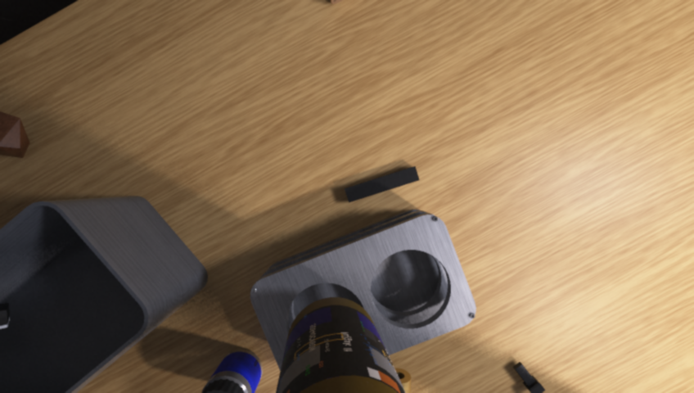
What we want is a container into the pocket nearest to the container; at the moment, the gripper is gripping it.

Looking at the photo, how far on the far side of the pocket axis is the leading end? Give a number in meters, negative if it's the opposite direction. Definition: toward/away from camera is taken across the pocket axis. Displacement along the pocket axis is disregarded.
-0.0008
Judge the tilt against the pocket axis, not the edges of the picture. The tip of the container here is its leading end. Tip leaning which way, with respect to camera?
Away from the camera.
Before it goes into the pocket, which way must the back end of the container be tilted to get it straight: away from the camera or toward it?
The back end must be tilted 4° away from the camera.
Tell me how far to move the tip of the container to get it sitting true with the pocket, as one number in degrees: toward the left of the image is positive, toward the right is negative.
-5°
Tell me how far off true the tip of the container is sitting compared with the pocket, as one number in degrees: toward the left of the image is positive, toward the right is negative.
5°
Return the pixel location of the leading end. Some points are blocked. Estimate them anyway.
[332, 340]
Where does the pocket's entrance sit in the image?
[326, 322]
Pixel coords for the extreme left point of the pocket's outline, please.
[286, 318]
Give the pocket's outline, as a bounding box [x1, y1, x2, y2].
[286, 282, 366, 361]
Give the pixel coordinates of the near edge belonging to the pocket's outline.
[330, 283]
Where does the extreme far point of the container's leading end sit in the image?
[328, 382]
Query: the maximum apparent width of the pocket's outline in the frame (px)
80
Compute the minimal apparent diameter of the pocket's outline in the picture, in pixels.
78
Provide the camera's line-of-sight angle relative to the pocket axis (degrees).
26
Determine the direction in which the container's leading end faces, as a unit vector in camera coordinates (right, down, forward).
[-0.10, 0.01, 0.99]
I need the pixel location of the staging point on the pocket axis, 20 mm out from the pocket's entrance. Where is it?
[324, 336]
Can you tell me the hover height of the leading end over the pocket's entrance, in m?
0.0258
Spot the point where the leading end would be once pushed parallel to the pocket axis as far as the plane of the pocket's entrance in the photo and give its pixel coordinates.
[334, 322]
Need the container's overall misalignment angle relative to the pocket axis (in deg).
6
